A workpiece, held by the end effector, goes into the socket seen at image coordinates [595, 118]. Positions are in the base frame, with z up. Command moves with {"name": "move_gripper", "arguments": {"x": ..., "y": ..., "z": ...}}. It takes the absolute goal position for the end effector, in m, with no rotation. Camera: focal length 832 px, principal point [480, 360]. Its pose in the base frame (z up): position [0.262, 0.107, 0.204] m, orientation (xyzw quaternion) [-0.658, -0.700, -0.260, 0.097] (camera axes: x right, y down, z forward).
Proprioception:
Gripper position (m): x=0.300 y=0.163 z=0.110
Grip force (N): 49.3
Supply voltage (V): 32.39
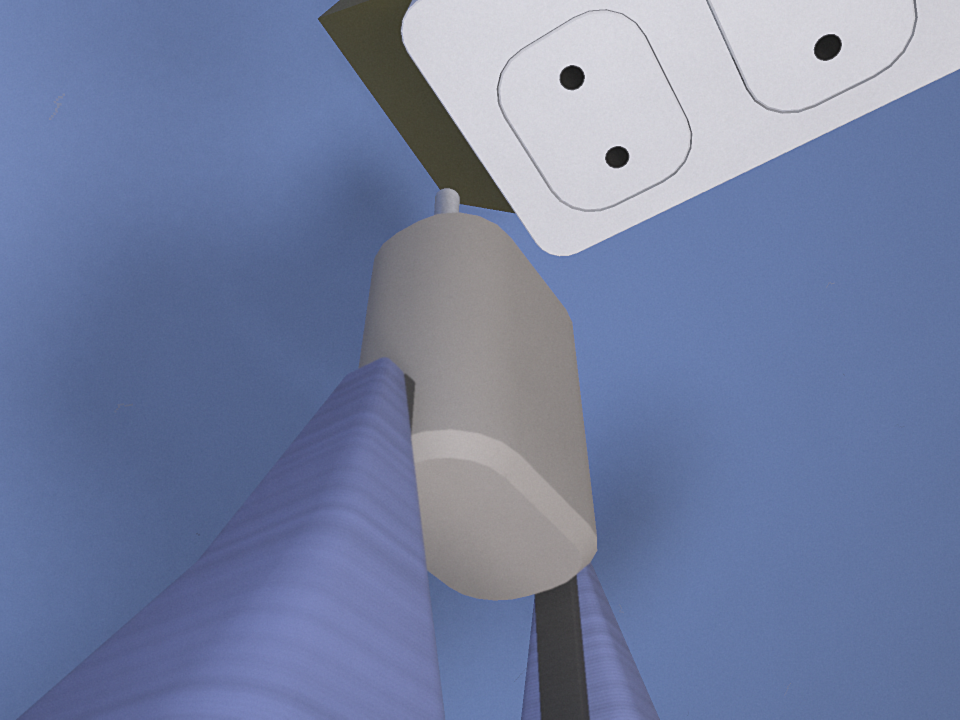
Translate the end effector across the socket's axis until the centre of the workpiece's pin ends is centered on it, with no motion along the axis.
{"name": "move_gripper", "arguments": {"x": 0.287, "y": 0.177, "z": 0.126}}
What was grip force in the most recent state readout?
49.3 N
